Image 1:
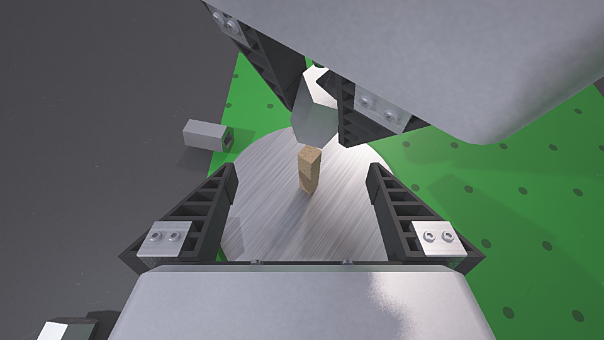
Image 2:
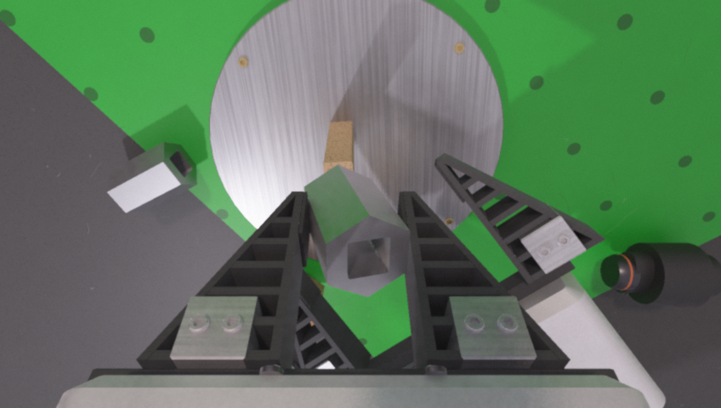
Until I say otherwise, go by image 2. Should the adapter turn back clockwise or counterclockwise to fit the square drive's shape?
counterclockwise
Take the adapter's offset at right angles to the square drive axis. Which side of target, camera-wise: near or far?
Near.
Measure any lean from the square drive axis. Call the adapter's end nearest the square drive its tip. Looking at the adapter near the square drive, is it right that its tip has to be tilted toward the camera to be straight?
Yes
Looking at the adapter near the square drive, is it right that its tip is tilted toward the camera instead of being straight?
No
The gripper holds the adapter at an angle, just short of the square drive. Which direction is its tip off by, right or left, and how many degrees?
Left, 15 degrees
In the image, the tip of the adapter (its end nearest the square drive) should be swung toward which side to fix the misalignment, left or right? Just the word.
right
